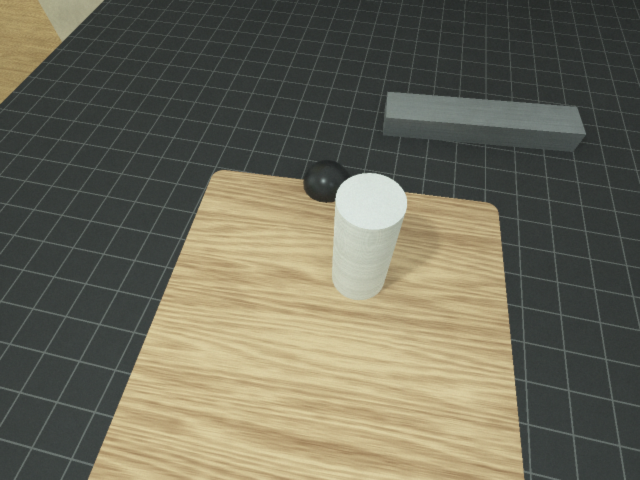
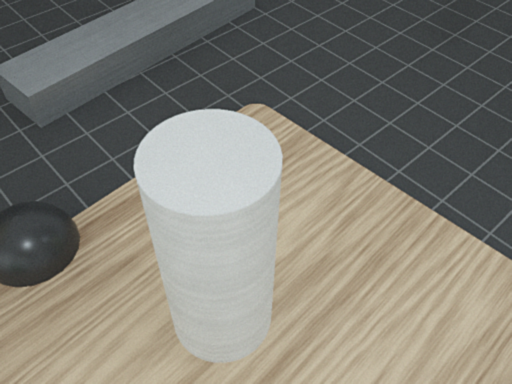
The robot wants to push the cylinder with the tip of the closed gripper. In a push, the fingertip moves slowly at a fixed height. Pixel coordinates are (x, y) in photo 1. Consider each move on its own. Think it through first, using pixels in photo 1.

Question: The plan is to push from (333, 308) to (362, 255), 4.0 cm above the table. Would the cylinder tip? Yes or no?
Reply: Center of mass: (363, 243)
The push is 4.0 cm up, and the edge of the base is 2.3 cm past the center of mass.
Tipping takes table friction over about 0.6, and most tables have less.
Answer: No

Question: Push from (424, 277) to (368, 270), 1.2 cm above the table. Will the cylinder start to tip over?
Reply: Center of mass: (363, 243)
The push is 1.2 cm up, and the edge of the base is 2.3 cm past the center of mass.
Tipping takes table friction over about 1.9, and most tables have less.
Answer: No.

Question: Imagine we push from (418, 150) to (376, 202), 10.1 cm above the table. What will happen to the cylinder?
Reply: Center of mass: (363, 243)
The push is 10.1 cm up, and the edge of the base is 2.3 cm past the center of mass.
Tipping takes table friction over about 0.2, and most tables have more.
Answer: It starts to tip over.

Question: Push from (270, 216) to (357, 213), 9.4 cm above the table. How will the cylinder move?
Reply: Center of mass: (363, 243)
The push is 9.4 cm up, and the edge of the base is 2.3 cm past the center of mass.
Tipping takes table friction over about 0.2, and most tables have more.
Answer: It starts to tip over.
